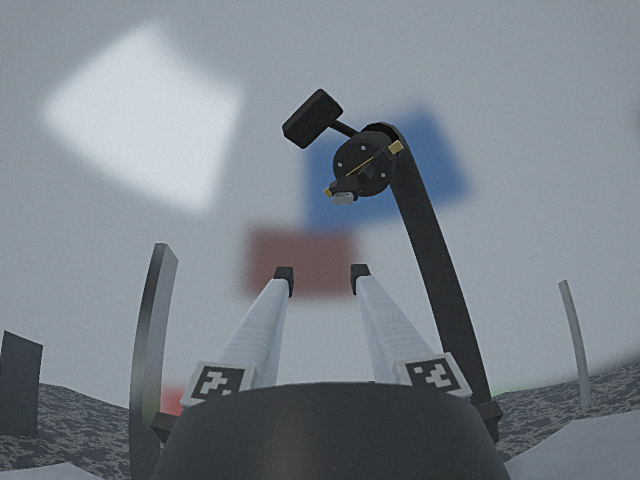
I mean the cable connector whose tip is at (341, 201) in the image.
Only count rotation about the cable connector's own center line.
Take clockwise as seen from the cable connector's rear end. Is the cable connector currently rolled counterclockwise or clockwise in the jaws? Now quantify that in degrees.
31° counterclockwise
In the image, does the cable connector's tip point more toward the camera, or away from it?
Toward
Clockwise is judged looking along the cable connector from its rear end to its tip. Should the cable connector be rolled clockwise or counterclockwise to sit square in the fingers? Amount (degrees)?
31° clockwise
